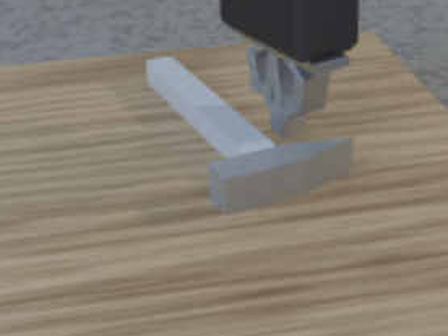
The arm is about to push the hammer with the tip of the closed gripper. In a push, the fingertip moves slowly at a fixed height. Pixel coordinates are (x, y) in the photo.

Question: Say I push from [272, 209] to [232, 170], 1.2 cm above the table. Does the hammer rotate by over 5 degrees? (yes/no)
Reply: yes
